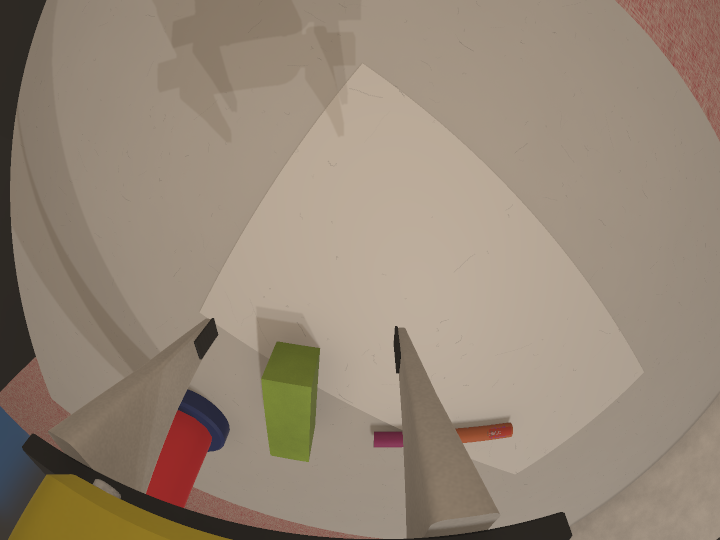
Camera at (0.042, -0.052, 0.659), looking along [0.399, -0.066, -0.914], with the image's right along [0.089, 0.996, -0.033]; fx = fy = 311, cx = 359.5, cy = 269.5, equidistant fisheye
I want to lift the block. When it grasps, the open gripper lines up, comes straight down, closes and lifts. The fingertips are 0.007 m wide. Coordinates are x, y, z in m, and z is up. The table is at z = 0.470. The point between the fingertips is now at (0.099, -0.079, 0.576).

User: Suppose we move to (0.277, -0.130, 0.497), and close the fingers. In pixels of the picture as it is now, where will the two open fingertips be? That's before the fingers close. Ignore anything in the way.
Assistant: (269, 437) and (336, 444)

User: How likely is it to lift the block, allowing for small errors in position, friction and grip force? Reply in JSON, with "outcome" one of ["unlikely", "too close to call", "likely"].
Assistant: {"outcome": "likely"}

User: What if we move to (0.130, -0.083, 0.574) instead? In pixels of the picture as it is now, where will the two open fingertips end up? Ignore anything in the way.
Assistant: (235, 385) and (387, 395)

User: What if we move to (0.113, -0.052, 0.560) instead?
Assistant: (302, 330) and (459, 333)
